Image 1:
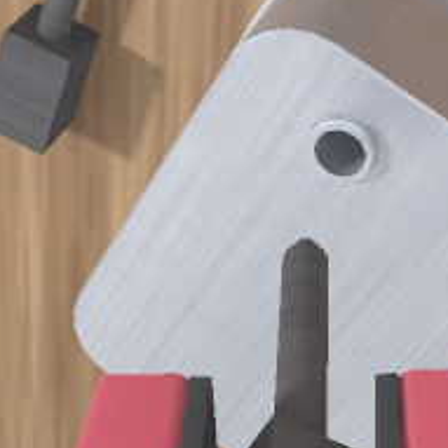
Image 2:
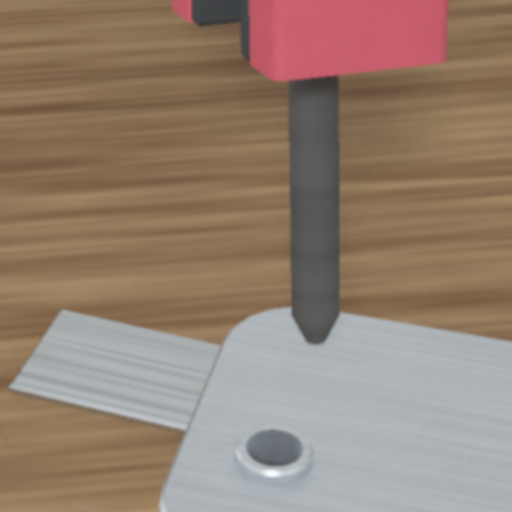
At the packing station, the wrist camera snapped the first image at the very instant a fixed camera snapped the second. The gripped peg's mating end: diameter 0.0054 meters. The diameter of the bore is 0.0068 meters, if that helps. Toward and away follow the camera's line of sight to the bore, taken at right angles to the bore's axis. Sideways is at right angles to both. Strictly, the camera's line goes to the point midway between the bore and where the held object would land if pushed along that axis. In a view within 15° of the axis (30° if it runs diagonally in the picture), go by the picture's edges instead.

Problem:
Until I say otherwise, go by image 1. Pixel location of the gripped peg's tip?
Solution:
[305, 245]

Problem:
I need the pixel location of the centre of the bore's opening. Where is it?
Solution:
[340, 153]

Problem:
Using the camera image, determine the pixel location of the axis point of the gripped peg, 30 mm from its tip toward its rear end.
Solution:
[300, 415]

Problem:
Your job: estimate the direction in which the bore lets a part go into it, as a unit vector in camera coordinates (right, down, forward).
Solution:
[0.25, -0.50, 0.83]

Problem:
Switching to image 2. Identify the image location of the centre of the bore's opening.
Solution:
[274, 447]

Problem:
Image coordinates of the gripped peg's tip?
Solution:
[315, 341]

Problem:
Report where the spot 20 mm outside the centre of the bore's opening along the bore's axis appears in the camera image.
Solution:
[283, 312]

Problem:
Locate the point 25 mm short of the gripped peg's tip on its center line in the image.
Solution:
[314, 128]

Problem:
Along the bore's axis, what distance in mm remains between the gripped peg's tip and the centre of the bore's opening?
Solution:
15.1 mm

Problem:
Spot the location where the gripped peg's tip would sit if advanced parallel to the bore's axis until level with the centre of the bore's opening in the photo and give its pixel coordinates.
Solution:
[307, 442]

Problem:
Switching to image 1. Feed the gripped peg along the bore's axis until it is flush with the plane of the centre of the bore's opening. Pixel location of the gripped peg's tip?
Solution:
[340, 181]

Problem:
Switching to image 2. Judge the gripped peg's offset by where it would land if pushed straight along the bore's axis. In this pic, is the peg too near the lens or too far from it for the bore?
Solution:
Too far

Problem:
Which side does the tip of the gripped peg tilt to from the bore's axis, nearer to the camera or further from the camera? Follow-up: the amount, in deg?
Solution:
nearer, 15°

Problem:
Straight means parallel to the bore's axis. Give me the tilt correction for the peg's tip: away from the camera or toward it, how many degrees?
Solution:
Away from the camera, 15°

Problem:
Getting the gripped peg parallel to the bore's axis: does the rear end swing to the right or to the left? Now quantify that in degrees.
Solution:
right, 5°

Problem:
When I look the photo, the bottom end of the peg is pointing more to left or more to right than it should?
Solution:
right
